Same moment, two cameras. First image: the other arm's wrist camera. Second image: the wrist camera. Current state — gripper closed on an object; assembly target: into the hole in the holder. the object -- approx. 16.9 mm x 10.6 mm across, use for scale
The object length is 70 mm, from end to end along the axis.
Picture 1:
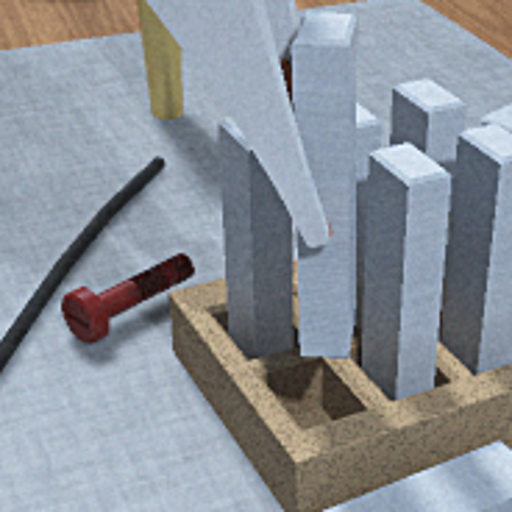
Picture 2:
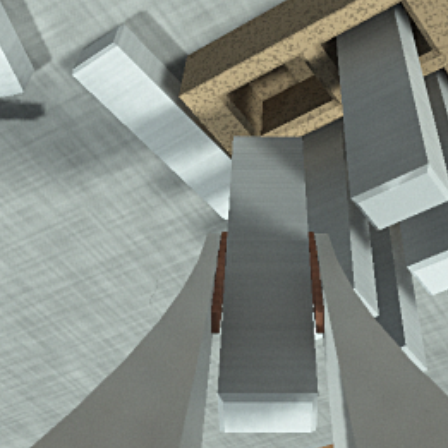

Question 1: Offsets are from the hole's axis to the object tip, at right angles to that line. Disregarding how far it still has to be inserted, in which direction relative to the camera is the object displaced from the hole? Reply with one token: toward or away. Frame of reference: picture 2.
away
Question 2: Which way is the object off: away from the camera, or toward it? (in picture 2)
away
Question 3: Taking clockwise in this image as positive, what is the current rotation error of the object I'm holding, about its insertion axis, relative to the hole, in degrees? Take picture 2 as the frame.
+34°
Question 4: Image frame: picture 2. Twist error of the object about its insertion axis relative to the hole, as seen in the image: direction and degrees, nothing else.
clockwise 34°
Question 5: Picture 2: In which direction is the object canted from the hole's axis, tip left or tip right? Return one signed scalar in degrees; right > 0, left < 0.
-2
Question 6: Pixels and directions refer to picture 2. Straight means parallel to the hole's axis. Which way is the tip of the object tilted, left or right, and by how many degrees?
Left, 2 degrees
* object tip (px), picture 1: (328, 339)
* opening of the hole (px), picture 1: (312, 387)
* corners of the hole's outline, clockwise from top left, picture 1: (259, 370), (322, 351), (368, 404), (302, 425)
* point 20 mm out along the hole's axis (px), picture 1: (313, 316)
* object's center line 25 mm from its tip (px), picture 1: (327, 240)
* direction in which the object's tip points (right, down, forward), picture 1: [0.00, 0.82, 0.57]
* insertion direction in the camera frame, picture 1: [-0.02, 0.80, 0.60]
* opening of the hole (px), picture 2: (279, 100)
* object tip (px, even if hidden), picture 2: (267, 150)
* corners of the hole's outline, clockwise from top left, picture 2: (225, 97), (299, 58), (333, 103), (260, 139)
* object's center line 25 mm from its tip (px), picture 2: (267, 223)
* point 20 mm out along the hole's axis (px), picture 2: (278, 150)
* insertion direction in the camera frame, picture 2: [0.03, -0.54, 0.84]
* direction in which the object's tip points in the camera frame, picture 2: [0.00, -0.52, 0.85]
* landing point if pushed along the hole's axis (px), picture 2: (269, 111)
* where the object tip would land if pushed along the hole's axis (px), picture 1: (327, 395)
